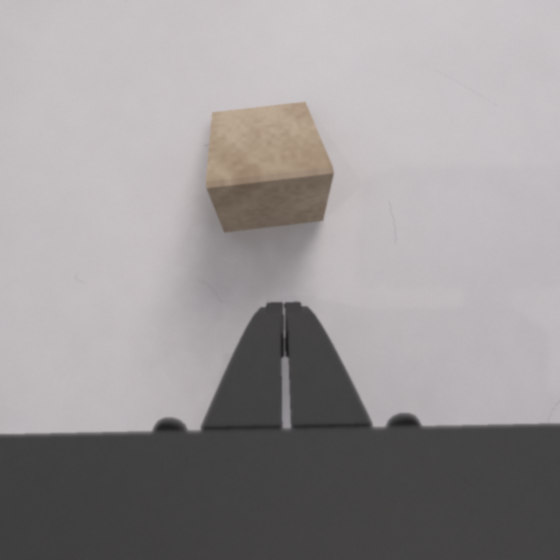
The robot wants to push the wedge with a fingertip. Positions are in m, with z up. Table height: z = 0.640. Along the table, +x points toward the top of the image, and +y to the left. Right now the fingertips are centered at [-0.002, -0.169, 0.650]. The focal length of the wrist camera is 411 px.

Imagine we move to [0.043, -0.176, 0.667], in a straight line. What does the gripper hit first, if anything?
The wedge

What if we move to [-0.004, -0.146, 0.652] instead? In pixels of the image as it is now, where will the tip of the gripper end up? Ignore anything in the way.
[210, 319]

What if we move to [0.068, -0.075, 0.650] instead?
[23, 121]
